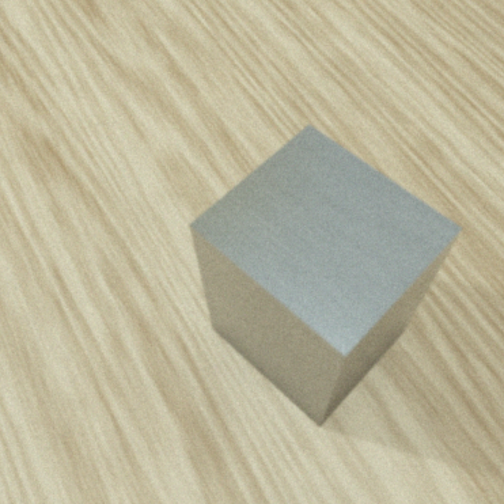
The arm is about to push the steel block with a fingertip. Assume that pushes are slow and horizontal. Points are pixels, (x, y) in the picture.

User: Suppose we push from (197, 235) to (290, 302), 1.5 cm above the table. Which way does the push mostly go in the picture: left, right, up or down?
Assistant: right

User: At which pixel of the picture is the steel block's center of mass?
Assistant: (314, 288)

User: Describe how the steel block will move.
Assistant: It slides along with almost no turn.
